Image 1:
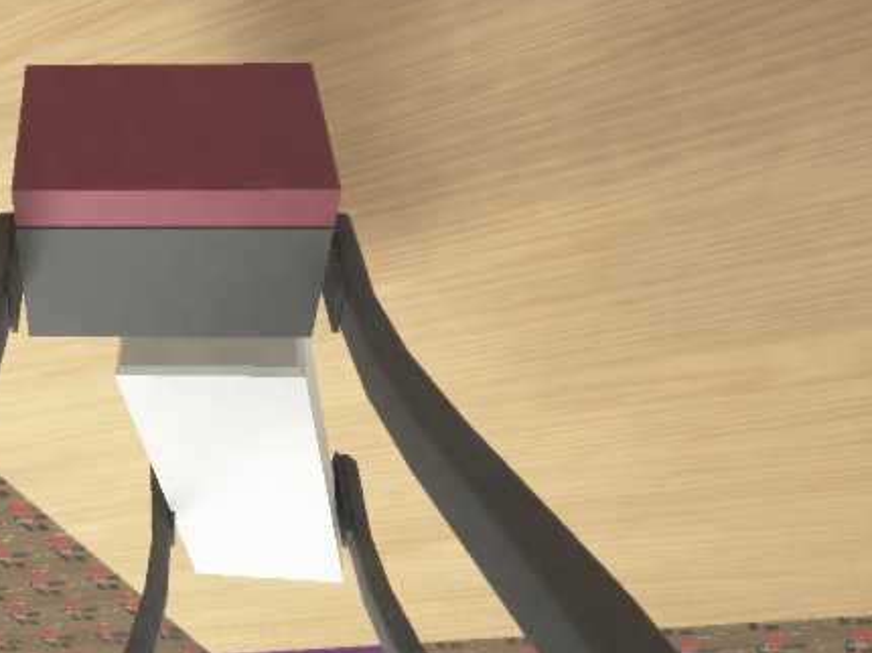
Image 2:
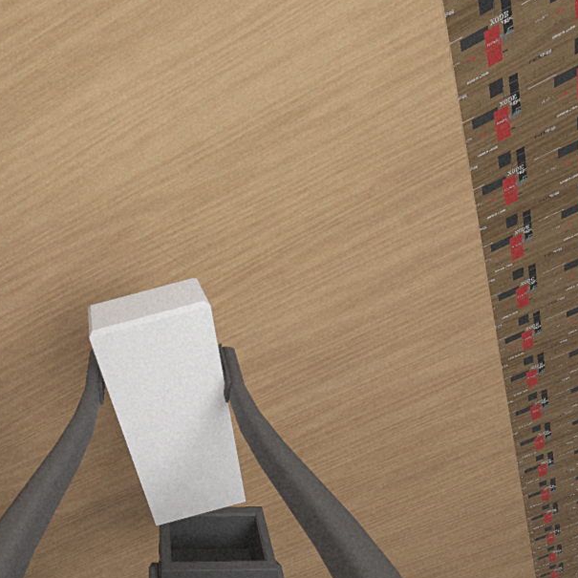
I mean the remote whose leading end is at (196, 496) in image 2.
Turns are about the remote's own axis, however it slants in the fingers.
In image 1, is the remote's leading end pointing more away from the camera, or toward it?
toward
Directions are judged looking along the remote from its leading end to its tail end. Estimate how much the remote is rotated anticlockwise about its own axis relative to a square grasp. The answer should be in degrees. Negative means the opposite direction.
-7
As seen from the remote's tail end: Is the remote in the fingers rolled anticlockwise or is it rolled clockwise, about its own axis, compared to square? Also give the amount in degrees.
anticlockwise, 7°
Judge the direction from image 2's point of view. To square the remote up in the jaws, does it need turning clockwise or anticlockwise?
clockwise
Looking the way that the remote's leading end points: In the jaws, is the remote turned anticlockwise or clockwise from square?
anticlockwise
